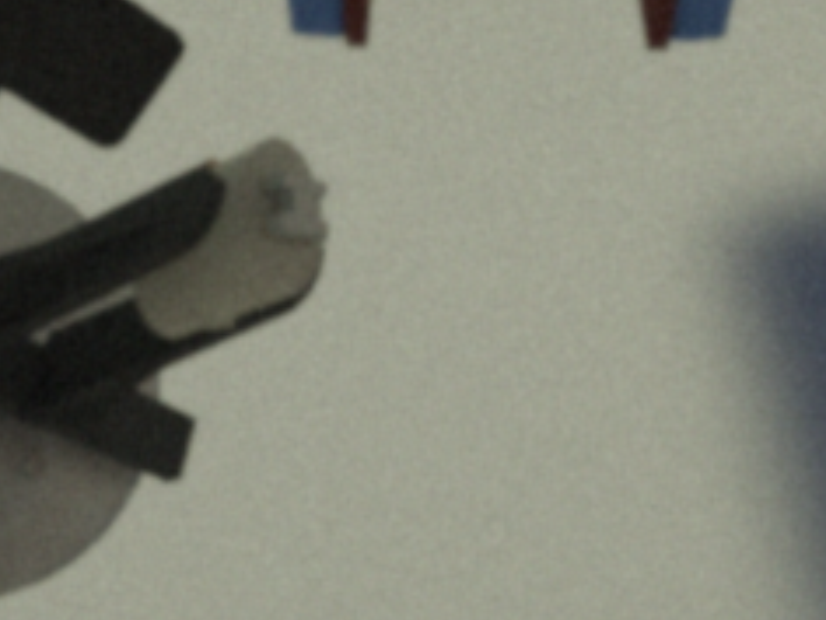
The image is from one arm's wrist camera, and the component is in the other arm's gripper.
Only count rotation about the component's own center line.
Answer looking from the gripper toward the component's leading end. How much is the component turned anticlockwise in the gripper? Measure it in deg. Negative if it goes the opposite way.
-19
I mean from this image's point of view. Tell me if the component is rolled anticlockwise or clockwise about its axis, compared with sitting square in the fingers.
anticlockwise
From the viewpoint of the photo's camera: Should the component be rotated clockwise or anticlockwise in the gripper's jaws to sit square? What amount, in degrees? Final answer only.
clockwise, 19°
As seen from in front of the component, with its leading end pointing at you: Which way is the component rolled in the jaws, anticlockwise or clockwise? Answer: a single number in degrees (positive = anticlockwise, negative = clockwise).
+19
